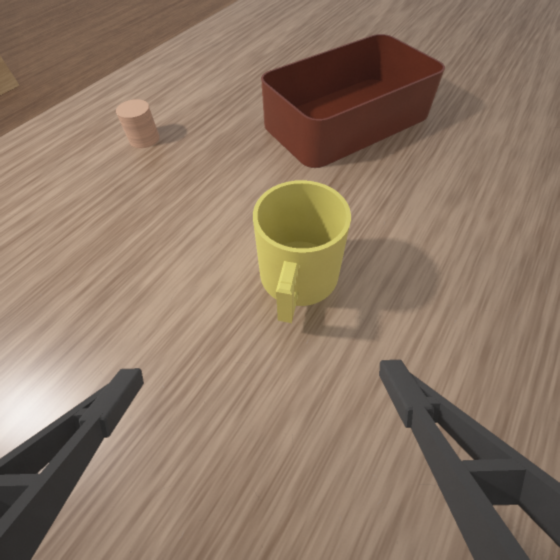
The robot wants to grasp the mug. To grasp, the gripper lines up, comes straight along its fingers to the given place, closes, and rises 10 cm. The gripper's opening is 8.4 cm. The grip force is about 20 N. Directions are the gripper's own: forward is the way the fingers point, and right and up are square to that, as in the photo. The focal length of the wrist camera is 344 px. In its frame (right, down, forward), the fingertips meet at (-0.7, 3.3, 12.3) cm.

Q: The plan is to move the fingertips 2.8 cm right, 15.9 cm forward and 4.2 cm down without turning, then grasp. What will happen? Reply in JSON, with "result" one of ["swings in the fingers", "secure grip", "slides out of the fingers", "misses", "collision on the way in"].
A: {"result": "secure grip"}

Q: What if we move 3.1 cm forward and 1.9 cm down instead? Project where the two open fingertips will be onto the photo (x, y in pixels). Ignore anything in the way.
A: (174, 374) and (357, 368)

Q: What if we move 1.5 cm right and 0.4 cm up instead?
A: (184, 363) and (423, 355)

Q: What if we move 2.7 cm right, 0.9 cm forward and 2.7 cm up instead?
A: (216, 295) and (450, 286)

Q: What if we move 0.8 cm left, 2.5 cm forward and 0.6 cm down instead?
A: (147, 356) and (342, 349)
